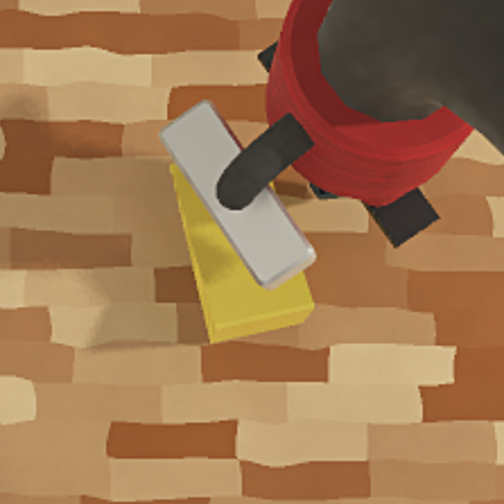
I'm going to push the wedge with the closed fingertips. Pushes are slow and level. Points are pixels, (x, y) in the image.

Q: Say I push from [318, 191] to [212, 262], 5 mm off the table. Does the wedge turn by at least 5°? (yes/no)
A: yes
